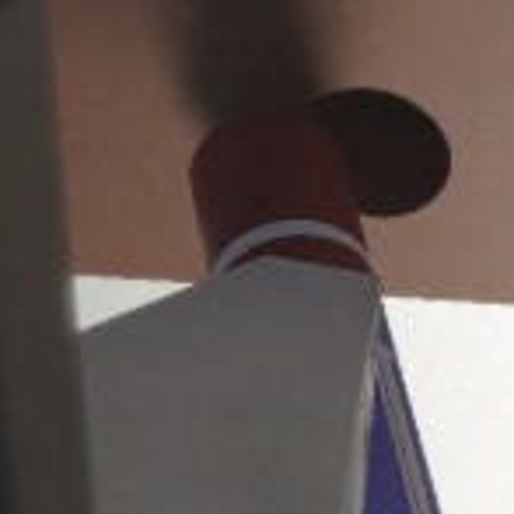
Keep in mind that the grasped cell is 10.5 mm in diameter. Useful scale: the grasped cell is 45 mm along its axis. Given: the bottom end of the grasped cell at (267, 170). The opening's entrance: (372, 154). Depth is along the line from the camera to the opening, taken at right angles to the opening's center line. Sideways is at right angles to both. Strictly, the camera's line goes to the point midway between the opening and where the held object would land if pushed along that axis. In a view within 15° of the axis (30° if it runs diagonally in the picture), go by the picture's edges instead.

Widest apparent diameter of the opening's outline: 161 px
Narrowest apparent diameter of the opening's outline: 126 px
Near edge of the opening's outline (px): (391, 92)
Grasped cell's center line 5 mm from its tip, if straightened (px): (254, 209)
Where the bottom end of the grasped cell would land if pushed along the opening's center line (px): (276, 143)

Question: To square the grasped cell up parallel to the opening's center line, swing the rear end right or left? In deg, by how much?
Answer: Left, 17 degrees
